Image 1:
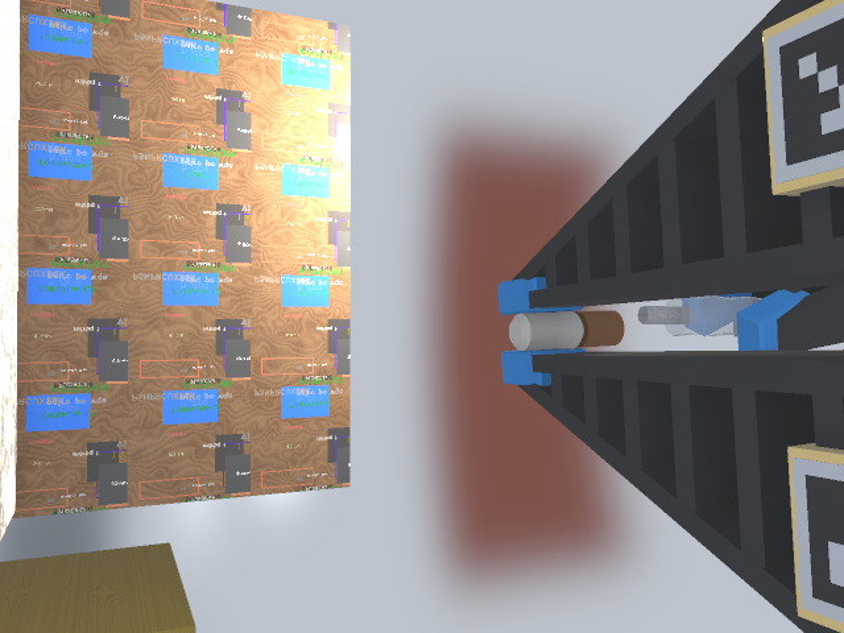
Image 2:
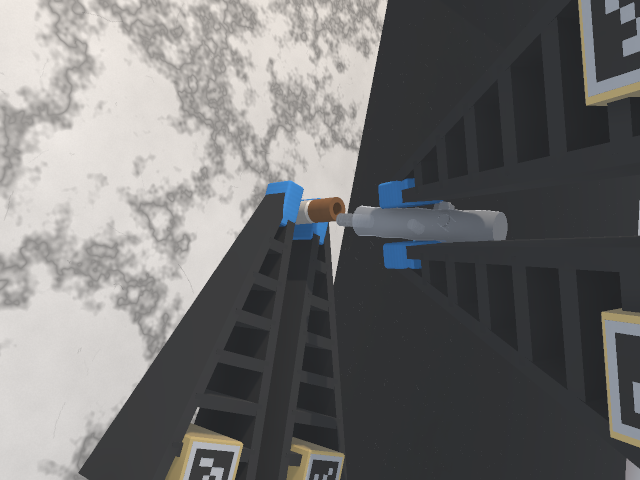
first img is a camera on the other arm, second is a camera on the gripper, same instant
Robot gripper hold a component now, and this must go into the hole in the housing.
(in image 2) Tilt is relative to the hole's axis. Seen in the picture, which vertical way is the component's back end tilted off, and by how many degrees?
Down, 6°
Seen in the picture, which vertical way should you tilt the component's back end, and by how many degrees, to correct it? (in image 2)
Up, 6°
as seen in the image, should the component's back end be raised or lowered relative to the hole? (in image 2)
it should be raised.
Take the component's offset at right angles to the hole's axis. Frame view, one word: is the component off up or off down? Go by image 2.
down
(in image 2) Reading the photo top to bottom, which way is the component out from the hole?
Toward the bottom
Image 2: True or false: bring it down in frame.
False
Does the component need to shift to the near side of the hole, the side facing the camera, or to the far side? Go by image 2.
far
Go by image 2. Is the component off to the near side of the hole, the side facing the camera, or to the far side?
near
